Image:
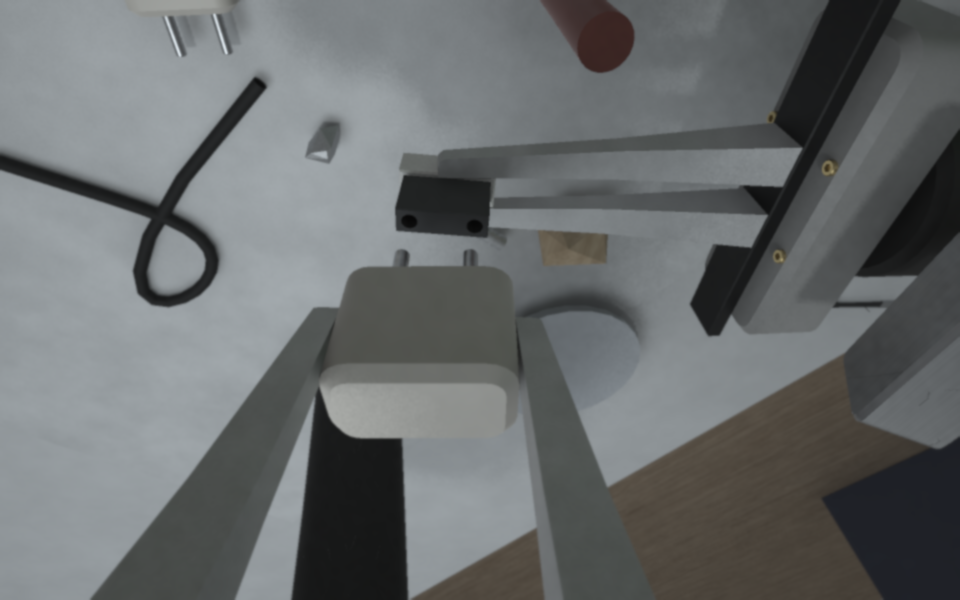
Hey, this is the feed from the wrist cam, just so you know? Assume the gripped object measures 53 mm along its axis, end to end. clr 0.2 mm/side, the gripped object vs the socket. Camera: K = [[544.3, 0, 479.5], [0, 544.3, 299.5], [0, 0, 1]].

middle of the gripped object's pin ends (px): (436, 254)
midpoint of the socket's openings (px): (442, 224)
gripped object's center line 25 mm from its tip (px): (430, 316)
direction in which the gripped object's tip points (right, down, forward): [0.00, -0.68, 0.73]
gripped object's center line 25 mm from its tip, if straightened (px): (427, 316)
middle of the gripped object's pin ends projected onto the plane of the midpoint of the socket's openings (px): (439, 232)
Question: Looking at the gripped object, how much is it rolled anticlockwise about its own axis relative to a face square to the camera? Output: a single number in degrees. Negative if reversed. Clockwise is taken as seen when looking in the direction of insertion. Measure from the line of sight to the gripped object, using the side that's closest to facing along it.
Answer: 8.0
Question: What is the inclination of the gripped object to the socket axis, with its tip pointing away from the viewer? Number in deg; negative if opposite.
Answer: 0.5
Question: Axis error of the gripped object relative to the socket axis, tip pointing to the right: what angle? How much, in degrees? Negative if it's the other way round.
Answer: -1.5
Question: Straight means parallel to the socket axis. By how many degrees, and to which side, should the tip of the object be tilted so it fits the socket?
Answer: 1.5° to the right
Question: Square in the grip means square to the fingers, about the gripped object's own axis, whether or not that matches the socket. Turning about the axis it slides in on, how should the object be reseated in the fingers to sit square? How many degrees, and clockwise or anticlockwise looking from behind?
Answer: 4.2 degrees clockwise
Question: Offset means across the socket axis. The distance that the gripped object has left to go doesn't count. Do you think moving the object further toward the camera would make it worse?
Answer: No
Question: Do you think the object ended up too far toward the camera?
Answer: No
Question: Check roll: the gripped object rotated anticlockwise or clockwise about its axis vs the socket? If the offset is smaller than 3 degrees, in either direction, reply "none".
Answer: anticlockwise
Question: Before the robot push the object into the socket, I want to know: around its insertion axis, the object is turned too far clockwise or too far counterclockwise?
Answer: Too far counterclockwise
